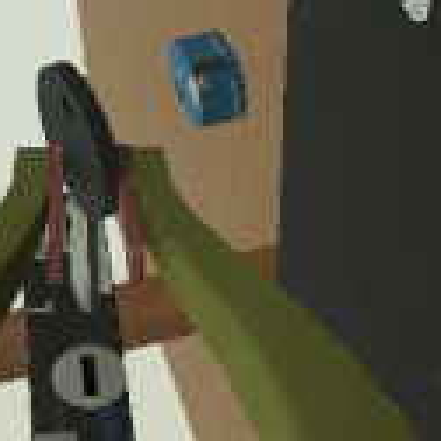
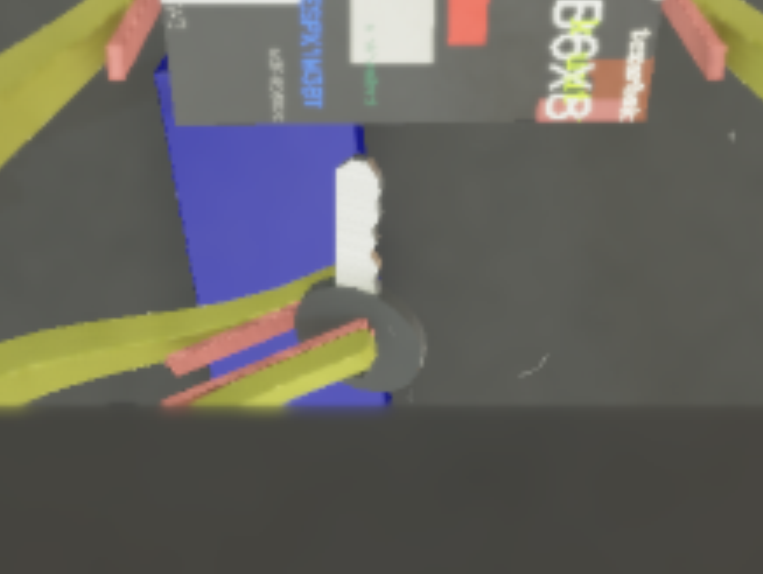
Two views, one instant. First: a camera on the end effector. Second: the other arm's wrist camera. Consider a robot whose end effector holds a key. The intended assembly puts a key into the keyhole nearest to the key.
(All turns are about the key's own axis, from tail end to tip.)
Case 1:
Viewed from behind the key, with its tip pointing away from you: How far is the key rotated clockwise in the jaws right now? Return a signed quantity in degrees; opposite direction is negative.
-25
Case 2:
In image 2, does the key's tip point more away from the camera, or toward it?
Toward
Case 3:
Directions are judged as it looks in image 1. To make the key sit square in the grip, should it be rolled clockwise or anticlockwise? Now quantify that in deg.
Clockwise, 25 degrees
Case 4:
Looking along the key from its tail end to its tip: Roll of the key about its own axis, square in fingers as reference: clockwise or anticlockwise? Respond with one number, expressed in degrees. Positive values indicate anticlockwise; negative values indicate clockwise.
25
